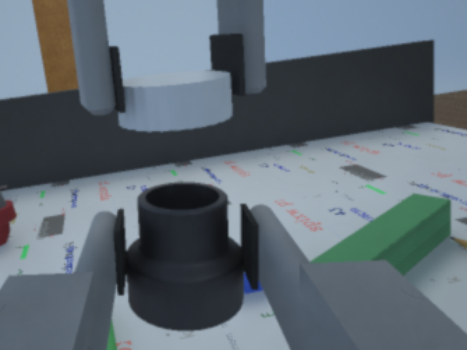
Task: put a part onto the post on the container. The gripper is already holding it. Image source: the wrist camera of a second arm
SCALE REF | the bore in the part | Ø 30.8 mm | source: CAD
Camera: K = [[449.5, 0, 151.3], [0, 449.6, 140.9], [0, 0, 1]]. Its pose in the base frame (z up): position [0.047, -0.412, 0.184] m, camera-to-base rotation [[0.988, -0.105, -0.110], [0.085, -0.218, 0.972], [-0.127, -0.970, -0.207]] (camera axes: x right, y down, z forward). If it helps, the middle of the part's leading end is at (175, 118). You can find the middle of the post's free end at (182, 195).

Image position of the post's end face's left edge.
(138, 196)
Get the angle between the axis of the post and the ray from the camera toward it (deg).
70
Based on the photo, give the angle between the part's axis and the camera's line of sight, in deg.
79
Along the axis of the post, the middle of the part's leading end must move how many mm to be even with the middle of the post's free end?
25.2 mm
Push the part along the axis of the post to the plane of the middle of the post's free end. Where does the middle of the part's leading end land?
(177, 191)
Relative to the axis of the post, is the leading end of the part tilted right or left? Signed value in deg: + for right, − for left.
+3
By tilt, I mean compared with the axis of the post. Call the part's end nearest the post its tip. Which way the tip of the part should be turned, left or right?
It should be turned to the left.
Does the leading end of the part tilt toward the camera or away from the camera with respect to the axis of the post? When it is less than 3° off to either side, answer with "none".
none
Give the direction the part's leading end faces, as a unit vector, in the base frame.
[-0.04, 0.03, -1.00]
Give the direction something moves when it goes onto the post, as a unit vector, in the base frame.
[-0.08, 0.02, -1.00]
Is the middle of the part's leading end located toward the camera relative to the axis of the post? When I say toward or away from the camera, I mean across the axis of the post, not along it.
No
